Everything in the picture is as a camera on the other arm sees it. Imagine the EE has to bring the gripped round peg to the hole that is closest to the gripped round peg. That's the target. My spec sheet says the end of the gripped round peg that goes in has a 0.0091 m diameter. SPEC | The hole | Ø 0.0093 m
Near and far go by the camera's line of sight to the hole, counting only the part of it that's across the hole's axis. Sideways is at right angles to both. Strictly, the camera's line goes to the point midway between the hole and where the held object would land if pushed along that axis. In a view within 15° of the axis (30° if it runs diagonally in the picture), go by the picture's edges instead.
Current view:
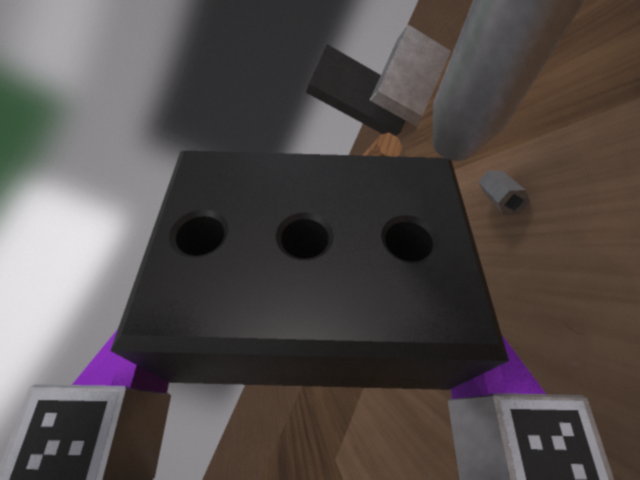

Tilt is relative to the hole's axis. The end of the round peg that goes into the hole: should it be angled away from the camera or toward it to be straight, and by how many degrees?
Away from the camera, 3°

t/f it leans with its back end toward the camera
false
